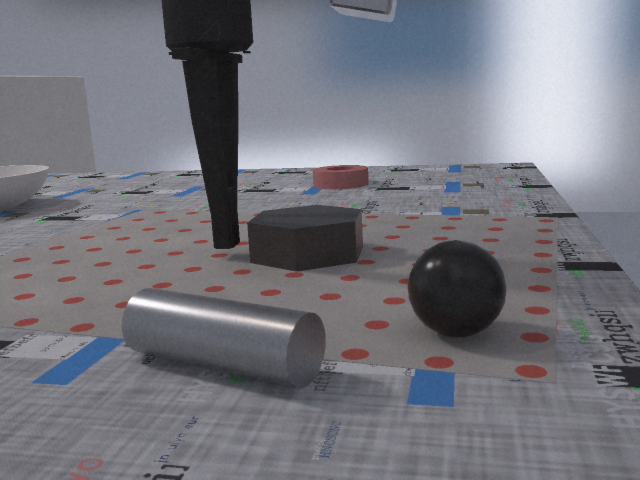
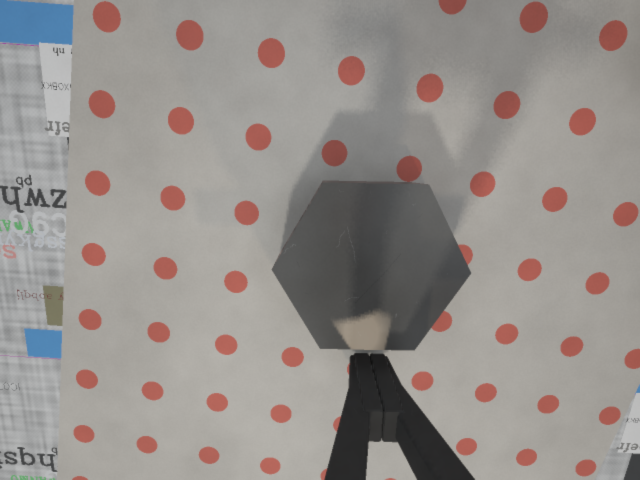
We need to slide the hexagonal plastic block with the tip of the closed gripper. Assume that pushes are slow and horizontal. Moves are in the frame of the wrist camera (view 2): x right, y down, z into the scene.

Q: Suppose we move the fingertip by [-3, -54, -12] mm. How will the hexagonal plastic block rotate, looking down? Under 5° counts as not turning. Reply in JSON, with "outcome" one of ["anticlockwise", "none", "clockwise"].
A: {"outcome": "none"}

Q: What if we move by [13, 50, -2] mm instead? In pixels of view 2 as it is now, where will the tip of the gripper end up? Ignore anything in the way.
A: [395, 467]
